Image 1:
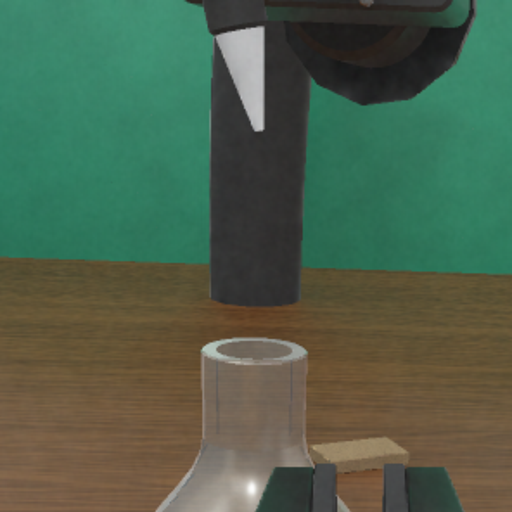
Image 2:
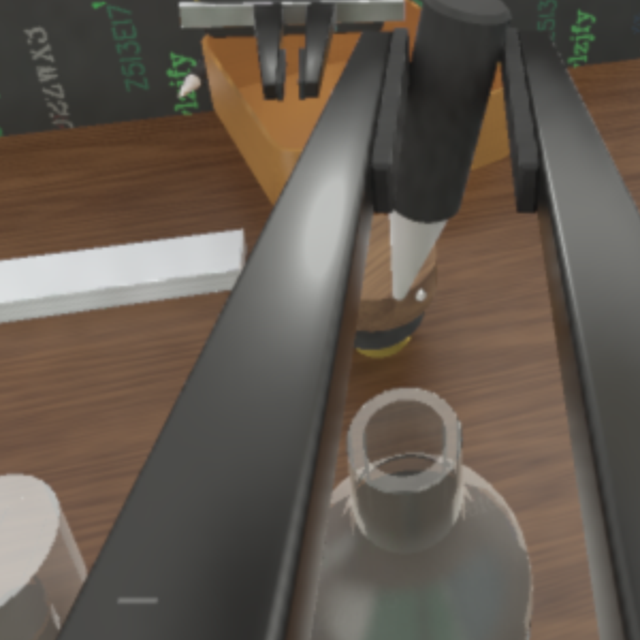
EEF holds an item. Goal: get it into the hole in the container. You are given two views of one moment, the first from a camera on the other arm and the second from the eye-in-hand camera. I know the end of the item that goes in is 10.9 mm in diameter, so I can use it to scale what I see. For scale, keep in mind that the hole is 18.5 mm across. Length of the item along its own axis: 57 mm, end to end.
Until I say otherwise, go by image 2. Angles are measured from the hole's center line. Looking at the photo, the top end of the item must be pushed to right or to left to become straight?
left
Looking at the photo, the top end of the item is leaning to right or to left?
right
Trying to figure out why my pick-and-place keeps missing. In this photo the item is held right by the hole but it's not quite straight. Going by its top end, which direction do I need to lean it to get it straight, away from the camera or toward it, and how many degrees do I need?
Toward the camera, 1.7°
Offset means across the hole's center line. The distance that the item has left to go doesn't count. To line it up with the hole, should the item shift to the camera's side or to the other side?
the other side
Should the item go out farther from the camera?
Yes
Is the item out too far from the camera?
No
